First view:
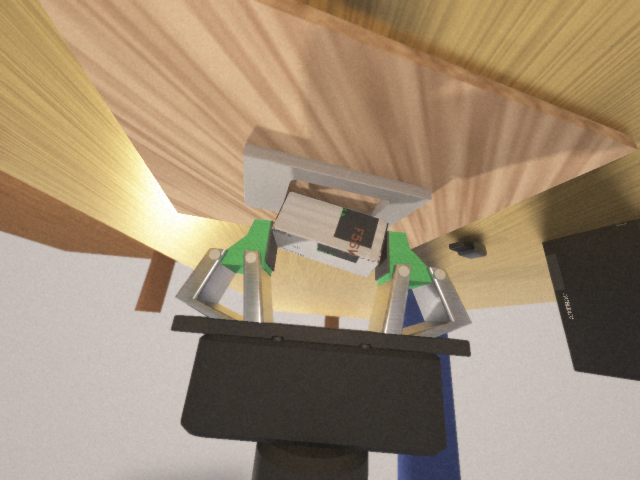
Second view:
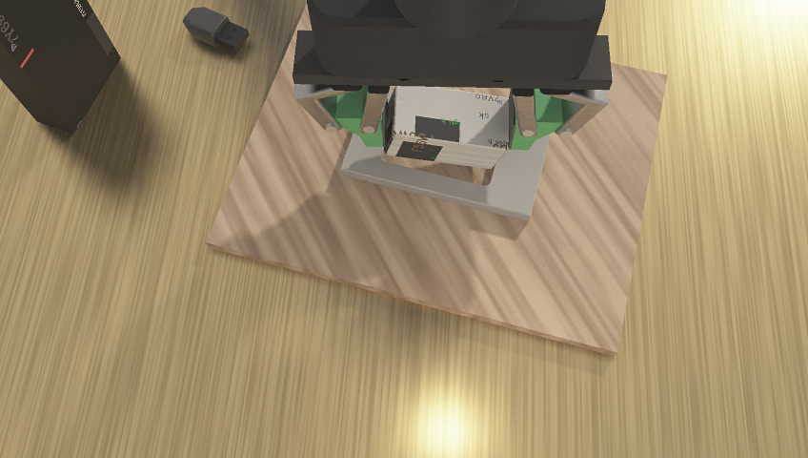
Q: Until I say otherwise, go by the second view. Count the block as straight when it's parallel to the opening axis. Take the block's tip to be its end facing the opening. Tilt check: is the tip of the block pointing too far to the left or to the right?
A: left
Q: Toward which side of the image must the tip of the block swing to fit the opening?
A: Right
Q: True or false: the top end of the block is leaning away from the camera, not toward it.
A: False
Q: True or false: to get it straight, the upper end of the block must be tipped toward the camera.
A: False
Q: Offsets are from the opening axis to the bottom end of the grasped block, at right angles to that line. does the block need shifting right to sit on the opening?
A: yes
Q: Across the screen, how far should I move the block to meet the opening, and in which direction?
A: 0.7 mm to the right
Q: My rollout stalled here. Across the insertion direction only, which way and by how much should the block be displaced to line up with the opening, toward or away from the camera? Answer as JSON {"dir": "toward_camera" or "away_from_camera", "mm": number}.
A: {"dir": "toward_camera", "mm": 1.5}
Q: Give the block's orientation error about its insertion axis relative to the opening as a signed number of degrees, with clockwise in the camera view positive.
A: -14.1°
